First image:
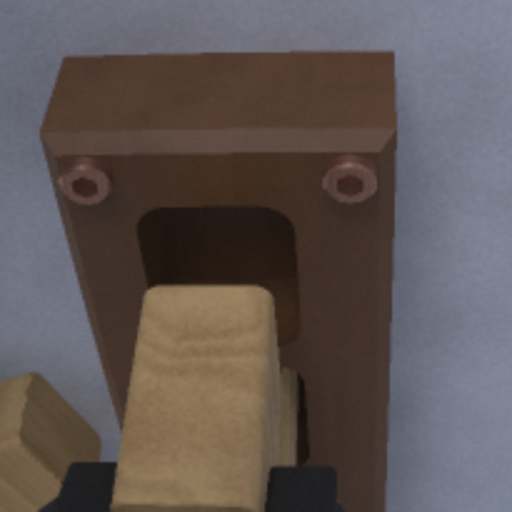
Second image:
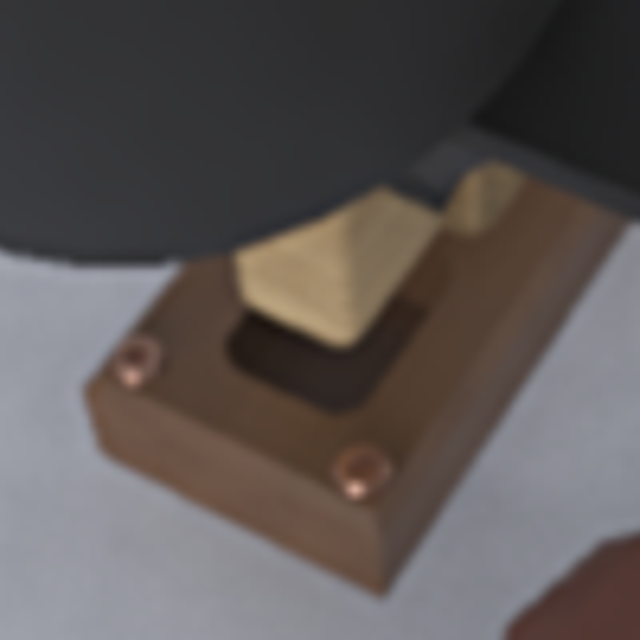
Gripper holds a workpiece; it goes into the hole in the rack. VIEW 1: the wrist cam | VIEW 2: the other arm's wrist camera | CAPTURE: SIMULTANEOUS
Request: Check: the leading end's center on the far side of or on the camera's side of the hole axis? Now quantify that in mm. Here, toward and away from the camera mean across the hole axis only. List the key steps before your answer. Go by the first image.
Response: The first image: leading end at [216, 346], hole at [221, 282]
The second image: leading end at [343, 254], hole at [339, 310]
Let g be the gap along the axis, d the offset away from the first image's camera, and s the offset to the right in the first image
s ≈ 0.2 mm
In the first image it looks 8.2 mm out along the axis: 0.75 g + 0.66 d = 8.2
In the second image it looks 1.0 mm across the axis (right is positive): 0.71 d - 0.71 s = 1.0
Solving: g = 9.5 mm, d = 1.6 mm
=> 1.6 mm to the far side

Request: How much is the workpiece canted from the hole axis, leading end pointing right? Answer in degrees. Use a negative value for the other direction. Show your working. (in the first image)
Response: Leading end at [216, 346]
20 mm back along its center line: [202, 478]
If it were straight, that would be at [202, 478]
The difference has a component of 0.0 px right
At about 8.53 px/mm, that's 0.0 / 8.53 = 0.0 mm
Its rear end leans asin(0.0 / 20) = 0° that way
=> 0
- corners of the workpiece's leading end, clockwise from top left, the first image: [141, 284], [272, 284], [283, 400], [167, 399]
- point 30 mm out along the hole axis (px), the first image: [201, 475]
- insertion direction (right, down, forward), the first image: [0.00, -0.74, 0.67]
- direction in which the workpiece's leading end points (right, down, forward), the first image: [0.00, -0.74, 0.67]
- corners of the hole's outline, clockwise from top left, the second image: [328, 204], [465, 265], [351, 426], [209, 357]
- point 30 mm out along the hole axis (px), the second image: [326, 151]
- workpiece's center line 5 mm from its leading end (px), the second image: [341, 228]
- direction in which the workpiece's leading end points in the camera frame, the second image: [-0.02, 0.59, 0.81]
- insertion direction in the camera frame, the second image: [-0.02, 0.59, 0.81]
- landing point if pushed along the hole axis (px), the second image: [346, 302]
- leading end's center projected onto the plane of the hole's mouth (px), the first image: [222, 290]

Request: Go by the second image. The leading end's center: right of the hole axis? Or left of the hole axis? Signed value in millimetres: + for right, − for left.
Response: 1.0
